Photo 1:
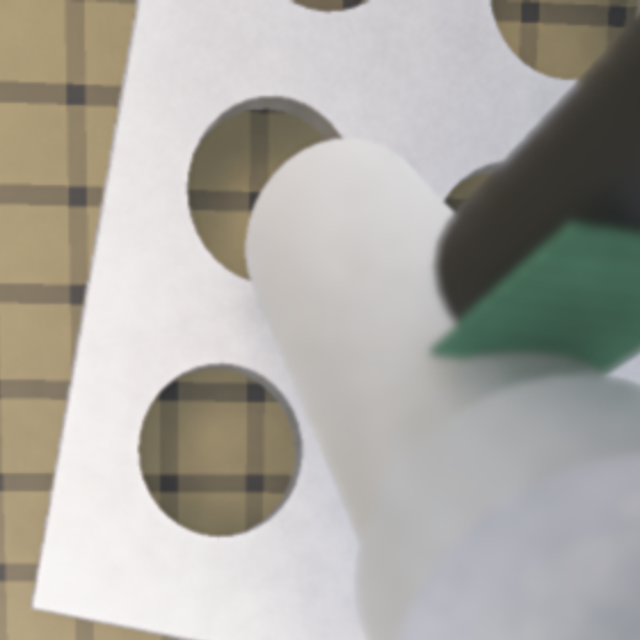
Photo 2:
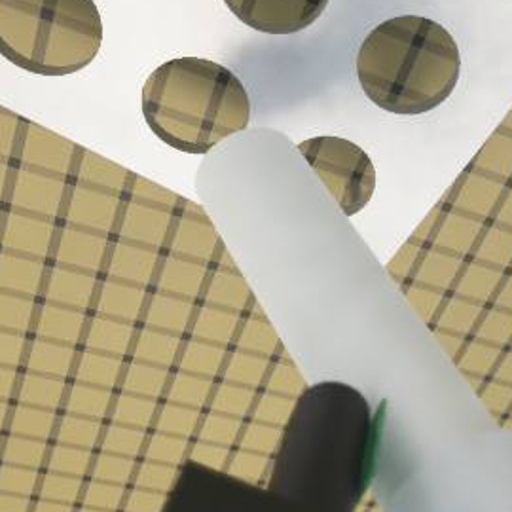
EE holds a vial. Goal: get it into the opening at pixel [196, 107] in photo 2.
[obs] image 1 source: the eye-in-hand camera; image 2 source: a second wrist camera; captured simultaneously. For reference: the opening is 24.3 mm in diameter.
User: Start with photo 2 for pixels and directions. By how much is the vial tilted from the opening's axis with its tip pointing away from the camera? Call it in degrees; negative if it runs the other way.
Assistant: -6.1
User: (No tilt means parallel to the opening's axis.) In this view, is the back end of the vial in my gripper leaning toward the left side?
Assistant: No
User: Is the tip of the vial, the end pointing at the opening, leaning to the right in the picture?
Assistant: No
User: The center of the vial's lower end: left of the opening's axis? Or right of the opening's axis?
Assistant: Right
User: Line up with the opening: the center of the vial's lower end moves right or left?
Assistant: Left
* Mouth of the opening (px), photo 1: (272, 191)
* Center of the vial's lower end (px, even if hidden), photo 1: (338, 241)
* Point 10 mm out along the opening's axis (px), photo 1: (286, 171)
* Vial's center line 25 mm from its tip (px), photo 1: (378, 306)
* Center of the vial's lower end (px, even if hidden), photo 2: (246, 170)
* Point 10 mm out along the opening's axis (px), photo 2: (192, 126)
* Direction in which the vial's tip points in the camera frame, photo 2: [-0.52, -0.67, 0.54]
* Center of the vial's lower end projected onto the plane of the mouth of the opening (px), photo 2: (251, 114)
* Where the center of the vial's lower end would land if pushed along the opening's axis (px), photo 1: (292, 285)
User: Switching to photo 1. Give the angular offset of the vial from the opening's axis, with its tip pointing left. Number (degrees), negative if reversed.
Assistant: -1.4
